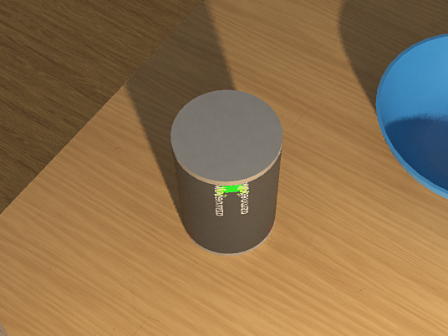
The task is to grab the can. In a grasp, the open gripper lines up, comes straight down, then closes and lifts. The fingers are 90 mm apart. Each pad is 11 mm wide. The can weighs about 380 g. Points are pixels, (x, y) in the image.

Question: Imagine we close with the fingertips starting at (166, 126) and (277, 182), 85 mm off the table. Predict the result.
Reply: It's held firmly, and lifts cleanly.
